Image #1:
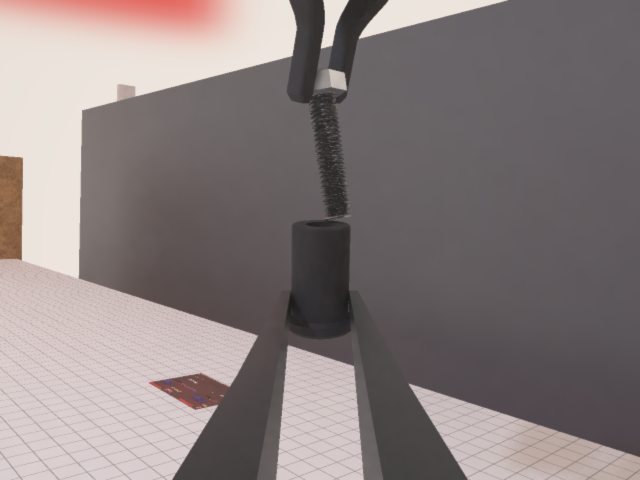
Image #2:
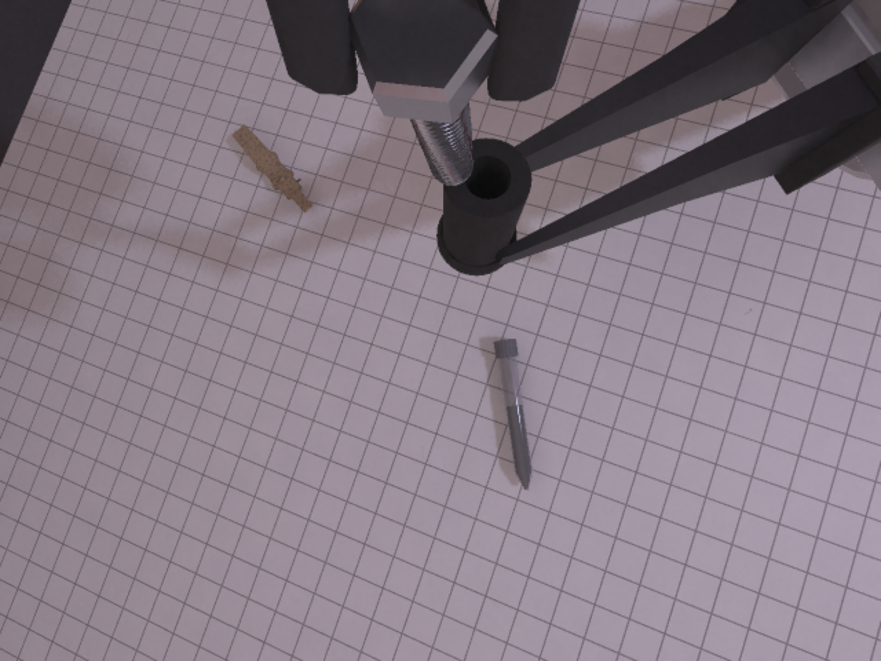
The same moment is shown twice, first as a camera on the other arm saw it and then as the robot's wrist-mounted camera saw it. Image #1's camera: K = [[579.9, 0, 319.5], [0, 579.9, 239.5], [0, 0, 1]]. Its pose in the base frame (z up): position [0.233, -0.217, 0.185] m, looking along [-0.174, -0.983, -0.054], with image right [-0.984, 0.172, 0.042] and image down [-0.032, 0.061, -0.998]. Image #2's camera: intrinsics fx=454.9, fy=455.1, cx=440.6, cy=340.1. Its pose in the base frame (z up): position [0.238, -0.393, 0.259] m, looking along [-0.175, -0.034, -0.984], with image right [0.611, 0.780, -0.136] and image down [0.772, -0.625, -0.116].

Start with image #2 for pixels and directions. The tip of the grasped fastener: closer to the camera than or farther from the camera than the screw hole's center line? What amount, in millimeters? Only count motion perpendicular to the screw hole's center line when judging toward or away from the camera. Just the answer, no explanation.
farther, 1.2 mm

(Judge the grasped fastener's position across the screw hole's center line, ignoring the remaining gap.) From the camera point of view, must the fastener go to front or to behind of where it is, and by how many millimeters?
To front, 1.2 mm

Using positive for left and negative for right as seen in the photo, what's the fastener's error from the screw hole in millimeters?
+6.6 mm

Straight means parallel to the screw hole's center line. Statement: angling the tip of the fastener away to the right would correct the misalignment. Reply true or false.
false

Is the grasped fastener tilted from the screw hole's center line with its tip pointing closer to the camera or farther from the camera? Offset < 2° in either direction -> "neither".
farther
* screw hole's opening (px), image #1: (321, 224)
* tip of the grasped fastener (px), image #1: (338, 218)
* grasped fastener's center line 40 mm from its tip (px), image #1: (318, 75)
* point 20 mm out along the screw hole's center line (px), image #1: (322, 149)
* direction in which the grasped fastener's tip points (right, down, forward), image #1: [0.14, 0.99, 0.00]
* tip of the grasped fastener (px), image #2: (452, 164)
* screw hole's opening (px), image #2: (487, 177)
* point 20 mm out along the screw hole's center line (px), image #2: (502, 101)
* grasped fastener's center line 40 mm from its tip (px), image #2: (418, 24)
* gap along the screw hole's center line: 1.0 mm
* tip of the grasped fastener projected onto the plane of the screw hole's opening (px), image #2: (452, 167)
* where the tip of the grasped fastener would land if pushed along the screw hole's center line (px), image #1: (338, 221)
